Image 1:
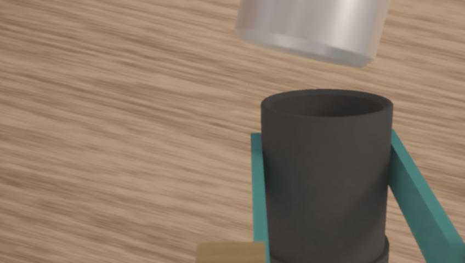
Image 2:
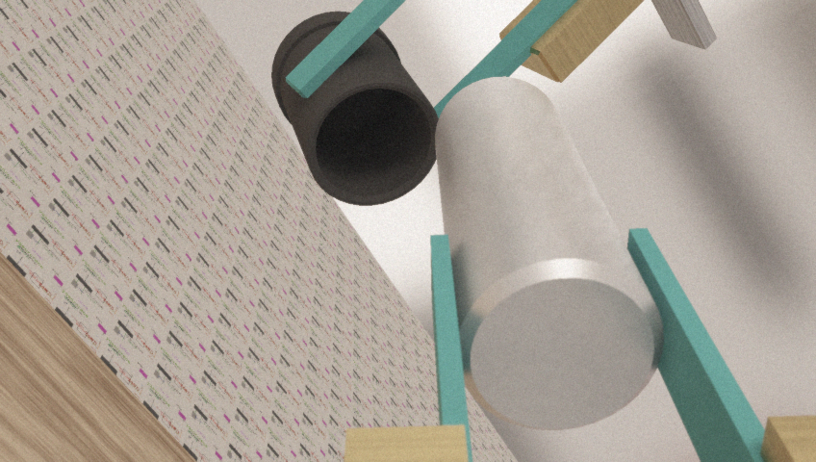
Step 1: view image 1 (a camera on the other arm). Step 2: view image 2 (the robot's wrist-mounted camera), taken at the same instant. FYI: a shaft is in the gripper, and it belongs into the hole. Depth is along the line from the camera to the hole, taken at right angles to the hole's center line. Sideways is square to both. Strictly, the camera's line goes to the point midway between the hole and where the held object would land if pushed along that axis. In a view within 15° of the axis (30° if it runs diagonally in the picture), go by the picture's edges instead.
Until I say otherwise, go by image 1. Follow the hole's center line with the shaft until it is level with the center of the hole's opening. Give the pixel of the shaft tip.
(300, 128)

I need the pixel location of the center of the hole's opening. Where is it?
(325, 101)

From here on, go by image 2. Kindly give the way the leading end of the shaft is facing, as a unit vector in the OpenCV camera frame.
[0.00, -0.46, 0.89]

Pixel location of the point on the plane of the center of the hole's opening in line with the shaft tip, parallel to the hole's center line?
(473, 107)

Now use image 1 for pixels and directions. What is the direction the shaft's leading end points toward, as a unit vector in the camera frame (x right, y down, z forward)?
[-0.22, 0.96, 0.14]

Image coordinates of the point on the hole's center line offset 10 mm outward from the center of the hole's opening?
(326, 66)

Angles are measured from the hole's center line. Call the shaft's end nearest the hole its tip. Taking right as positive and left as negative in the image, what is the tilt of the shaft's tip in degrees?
-13°

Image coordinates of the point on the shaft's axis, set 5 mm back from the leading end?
(306, 31)

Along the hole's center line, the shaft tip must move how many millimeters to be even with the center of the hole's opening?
17 mm

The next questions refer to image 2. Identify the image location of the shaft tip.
(497, 135)

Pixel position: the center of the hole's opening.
(375, 146)

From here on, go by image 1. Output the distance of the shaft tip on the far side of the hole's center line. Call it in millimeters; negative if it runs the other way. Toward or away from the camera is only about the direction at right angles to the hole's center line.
-28

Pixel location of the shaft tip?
(300, 54)

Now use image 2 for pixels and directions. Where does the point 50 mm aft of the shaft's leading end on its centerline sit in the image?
(522, 222)

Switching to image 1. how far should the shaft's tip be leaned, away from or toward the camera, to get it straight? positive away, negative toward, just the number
+11°

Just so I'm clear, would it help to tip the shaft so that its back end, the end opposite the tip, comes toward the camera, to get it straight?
Yes

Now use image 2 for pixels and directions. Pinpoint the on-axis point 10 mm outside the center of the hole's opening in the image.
(385, 163)

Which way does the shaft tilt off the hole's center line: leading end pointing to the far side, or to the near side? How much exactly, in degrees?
Far side, 14°

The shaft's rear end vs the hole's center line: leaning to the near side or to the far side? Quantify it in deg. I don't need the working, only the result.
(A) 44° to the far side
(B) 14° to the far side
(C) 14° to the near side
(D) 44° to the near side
C

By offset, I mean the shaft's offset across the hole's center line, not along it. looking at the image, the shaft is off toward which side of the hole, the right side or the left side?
the right side

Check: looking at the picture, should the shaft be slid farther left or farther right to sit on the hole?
Farther left
